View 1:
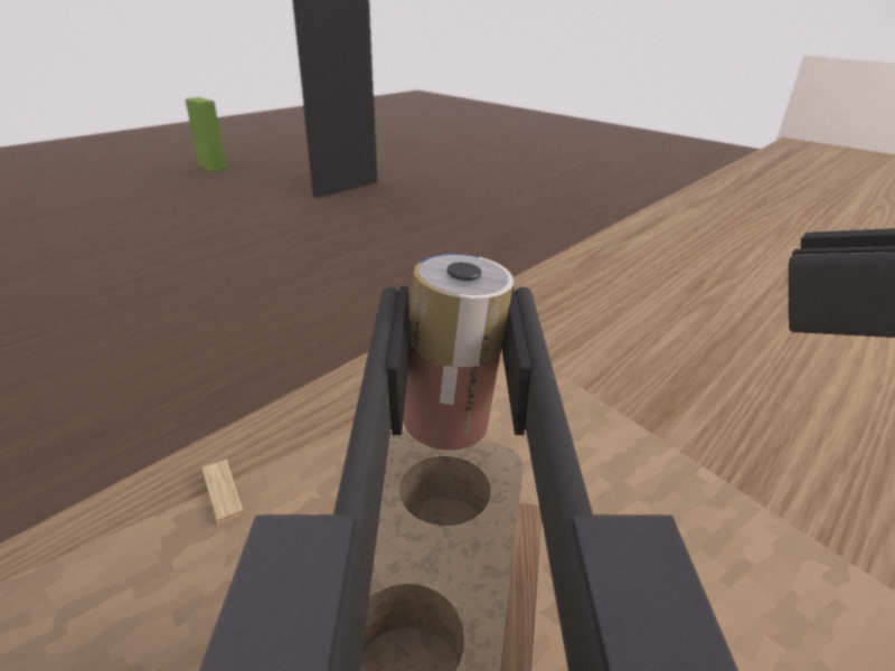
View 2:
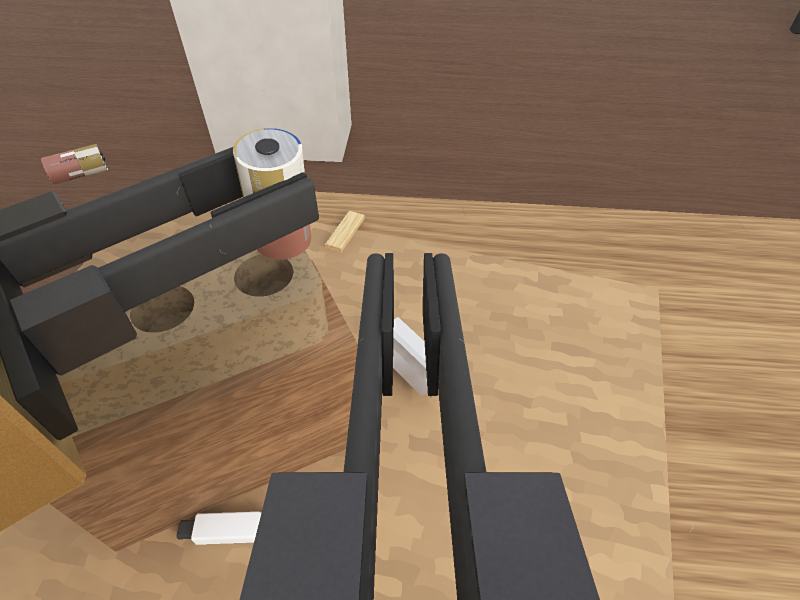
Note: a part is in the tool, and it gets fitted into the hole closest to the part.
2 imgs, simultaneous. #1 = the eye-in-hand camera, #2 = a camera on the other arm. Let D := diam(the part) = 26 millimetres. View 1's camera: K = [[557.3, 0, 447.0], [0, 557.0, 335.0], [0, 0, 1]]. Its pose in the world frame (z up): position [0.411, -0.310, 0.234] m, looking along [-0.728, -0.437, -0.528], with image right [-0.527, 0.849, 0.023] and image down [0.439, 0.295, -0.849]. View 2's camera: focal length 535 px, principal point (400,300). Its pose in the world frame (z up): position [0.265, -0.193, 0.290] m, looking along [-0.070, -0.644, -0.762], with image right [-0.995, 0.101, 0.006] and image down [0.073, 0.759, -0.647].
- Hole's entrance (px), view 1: (445,488)
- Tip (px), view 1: (445,421)
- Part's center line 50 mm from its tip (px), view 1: (463,273)
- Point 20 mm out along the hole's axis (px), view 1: (446,438)
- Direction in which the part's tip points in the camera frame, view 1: [-0.10, 0.85, 0.52]
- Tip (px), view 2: (282,238)
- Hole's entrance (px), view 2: (263,274)
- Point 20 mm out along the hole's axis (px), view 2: (255,243)
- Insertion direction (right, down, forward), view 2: [-0.01, 0.65, 0.76]
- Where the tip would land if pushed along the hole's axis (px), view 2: (287,262)
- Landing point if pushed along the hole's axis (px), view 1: (444,457)
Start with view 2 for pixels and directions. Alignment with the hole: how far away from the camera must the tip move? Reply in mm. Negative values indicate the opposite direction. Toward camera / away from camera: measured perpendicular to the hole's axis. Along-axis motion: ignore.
-4.6
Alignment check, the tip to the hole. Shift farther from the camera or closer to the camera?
Closer
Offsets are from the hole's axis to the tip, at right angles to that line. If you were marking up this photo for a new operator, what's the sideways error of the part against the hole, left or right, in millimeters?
Right, 12.2 mm
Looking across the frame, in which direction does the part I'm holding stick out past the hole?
To the right.
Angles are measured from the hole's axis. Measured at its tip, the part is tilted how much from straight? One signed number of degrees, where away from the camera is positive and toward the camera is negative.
+4°
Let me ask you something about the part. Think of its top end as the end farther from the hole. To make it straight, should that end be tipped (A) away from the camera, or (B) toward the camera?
A
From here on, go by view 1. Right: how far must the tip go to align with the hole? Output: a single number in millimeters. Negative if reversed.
0.5
